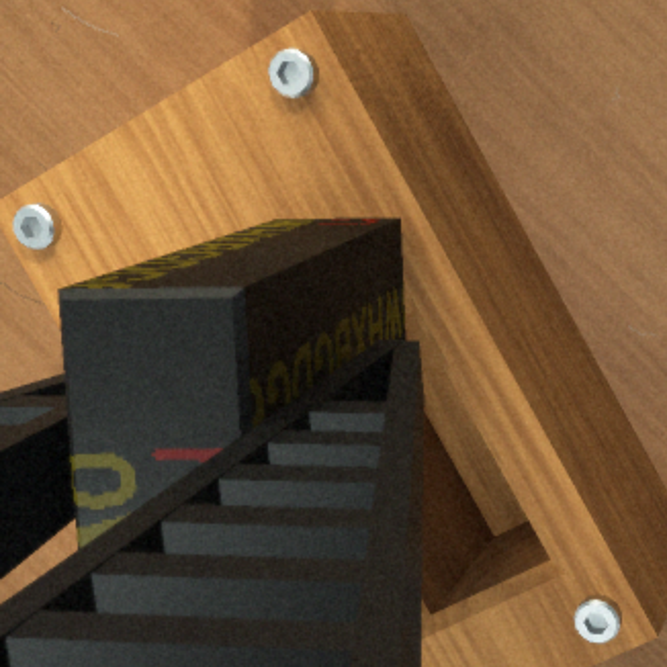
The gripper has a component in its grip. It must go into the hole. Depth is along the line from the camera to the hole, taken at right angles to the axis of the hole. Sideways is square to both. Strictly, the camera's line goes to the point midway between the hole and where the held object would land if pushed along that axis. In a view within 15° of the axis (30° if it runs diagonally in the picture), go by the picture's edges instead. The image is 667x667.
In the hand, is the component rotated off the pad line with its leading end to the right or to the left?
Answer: left
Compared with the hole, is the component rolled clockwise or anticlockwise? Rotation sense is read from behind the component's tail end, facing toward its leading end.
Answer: clockwise
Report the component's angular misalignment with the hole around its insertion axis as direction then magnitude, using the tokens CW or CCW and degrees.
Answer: CW 28
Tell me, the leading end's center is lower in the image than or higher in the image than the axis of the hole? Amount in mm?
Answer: 17.5 mm higher
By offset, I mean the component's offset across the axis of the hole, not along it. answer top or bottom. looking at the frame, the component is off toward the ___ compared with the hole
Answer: top
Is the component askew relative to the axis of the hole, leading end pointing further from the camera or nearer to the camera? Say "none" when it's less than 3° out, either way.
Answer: further
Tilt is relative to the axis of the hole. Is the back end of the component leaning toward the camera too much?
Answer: Yes
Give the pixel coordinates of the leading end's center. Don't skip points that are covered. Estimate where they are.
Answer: (347, 348)
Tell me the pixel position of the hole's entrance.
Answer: (415, 472)
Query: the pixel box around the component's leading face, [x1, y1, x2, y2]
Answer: [285, 222, 407, 470]
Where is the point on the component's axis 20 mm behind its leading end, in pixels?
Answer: (285, 393)
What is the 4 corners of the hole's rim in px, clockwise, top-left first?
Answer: (286, 378), (405, 315), (546, 566), (425, 622)
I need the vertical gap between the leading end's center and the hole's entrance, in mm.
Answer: 1.9
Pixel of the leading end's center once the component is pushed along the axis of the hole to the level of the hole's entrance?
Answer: (354, 343)
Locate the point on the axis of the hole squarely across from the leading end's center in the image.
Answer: (409, 477)
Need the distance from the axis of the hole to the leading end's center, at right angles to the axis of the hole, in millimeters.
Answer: 17.9
